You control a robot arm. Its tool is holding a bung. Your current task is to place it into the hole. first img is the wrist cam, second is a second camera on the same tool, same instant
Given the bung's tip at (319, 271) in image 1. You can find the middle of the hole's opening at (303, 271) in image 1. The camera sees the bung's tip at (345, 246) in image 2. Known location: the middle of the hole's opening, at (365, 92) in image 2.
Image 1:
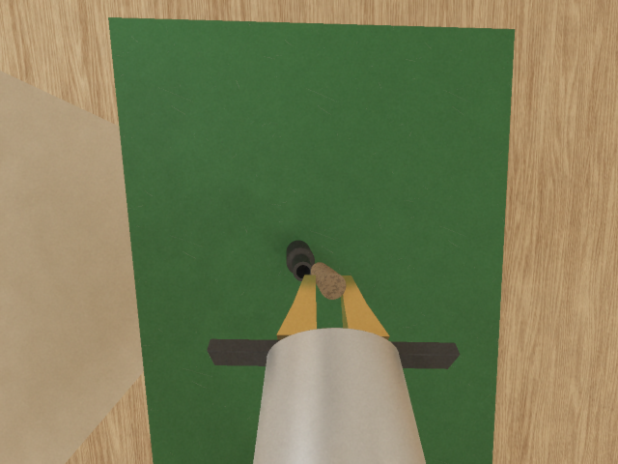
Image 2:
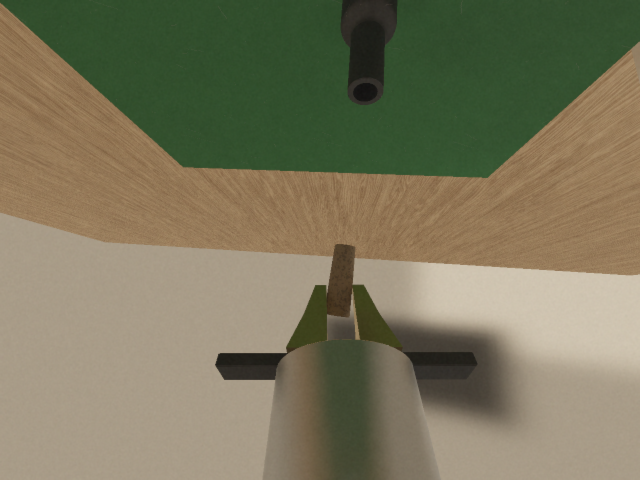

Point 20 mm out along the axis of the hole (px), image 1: (304, 277)
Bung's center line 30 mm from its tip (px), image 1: (329, 282)
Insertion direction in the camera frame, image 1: [-0.08, -0.10, 0.99]
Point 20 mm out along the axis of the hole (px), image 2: (363, 122)
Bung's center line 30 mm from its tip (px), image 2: (338, 298)
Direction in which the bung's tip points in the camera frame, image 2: [0.14, -0.97, 0.19]
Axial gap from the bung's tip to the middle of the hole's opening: 86.7 mm
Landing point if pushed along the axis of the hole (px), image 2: (352, 118)
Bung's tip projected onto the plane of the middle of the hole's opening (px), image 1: (308, 249)
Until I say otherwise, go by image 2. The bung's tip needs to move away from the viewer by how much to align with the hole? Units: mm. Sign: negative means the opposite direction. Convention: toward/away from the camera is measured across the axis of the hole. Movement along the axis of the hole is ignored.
-22.5
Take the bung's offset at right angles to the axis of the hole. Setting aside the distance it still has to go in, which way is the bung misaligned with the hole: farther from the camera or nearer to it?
Farther
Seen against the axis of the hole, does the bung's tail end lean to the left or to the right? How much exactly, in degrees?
Left, 4°
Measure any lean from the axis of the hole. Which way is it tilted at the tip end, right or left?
right
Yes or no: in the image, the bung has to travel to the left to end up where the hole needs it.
No
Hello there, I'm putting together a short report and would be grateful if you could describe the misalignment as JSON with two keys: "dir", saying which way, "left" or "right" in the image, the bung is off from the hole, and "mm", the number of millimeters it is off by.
{"dir": "left", "mm": 7.0}
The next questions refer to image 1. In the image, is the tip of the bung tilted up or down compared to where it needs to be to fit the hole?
down
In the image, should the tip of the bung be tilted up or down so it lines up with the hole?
up
